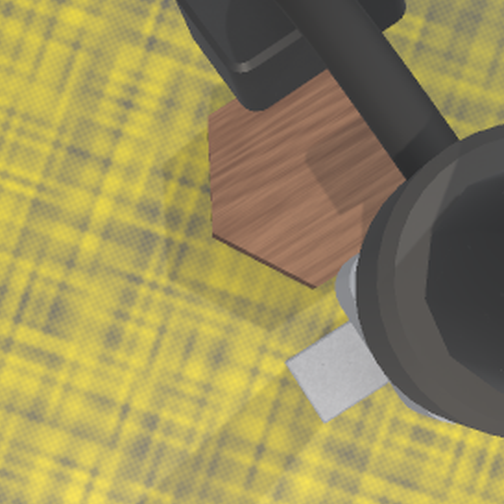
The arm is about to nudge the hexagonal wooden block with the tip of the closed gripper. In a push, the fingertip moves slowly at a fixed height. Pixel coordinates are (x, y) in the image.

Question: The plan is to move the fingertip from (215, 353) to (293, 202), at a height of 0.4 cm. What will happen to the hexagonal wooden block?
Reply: It slides along with almost no turn.
